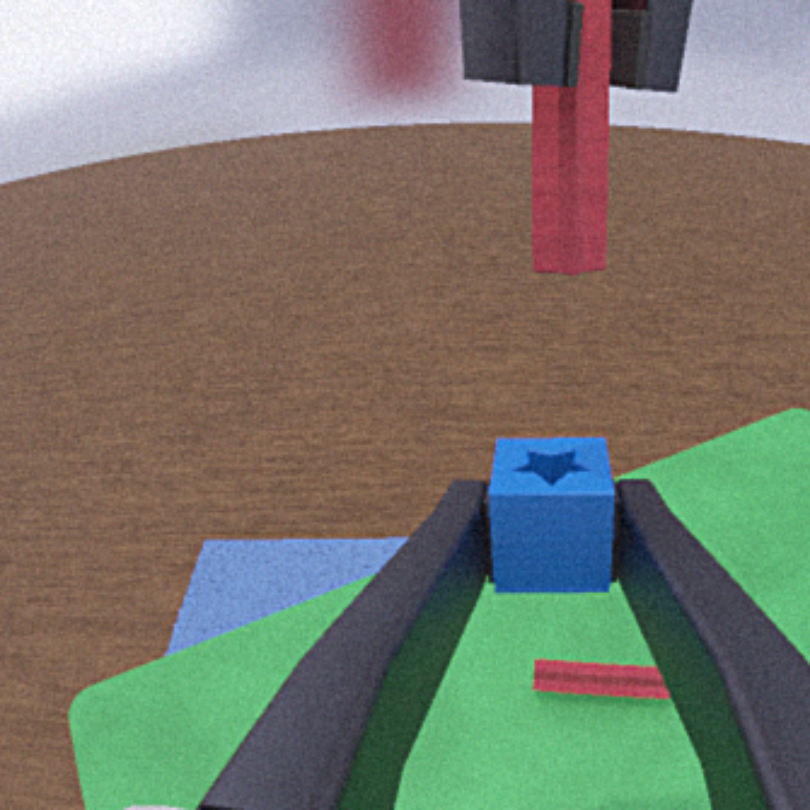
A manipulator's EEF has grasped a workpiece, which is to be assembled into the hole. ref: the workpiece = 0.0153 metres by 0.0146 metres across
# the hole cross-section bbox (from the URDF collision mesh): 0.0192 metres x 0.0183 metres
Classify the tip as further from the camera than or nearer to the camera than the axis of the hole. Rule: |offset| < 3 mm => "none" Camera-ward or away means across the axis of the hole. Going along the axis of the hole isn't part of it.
none
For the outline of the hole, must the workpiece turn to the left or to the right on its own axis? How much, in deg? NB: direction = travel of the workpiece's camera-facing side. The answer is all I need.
Left, 10°
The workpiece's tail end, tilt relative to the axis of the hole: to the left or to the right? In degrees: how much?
Right, 1°
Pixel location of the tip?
(567, 269)
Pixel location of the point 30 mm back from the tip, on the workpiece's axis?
(568, 127)
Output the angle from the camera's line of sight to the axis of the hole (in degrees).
63°
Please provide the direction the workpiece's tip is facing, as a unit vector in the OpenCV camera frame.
[0.00, 0.86, 0.52]
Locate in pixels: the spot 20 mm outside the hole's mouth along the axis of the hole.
(550, 383)
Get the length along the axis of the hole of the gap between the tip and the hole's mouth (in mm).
46.1 mm
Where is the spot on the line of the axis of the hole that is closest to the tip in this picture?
(549, 268)
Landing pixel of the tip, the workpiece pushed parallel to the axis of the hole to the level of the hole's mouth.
(566, 465)
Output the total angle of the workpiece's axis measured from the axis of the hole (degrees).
1°
